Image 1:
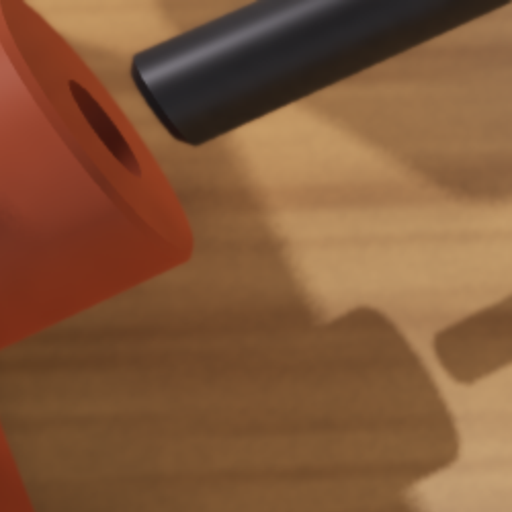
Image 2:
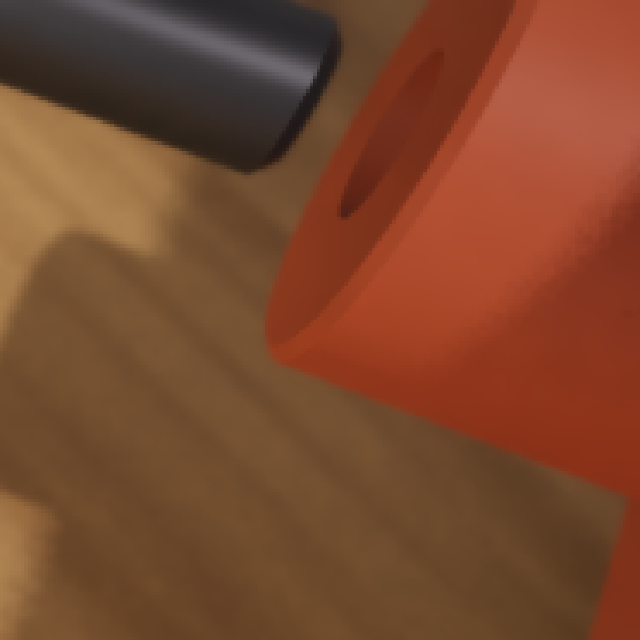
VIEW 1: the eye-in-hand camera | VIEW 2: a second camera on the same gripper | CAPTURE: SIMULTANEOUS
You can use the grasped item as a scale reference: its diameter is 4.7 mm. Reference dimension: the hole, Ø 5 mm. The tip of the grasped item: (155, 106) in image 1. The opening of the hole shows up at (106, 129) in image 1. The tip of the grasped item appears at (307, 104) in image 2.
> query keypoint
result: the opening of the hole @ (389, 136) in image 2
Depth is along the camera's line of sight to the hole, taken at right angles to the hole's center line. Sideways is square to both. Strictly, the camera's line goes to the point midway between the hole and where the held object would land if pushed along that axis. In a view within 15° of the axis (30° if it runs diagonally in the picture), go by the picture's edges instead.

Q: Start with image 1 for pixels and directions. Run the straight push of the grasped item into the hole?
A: Yes. It's lined up and straight, so slide it straight in.
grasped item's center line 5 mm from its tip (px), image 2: (148, 46)
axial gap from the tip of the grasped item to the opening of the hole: 2.6 mm
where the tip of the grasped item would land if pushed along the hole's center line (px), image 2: (390, 134)
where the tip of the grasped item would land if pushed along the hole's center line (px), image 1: (105, 128)
